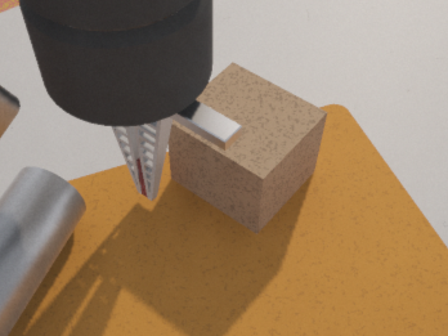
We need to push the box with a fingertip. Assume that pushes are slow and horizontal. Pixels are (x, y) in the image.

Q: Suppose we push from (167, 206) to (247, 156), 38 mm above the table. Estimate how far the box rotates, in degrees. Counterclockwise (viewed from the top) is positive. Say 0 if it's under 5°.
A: 8
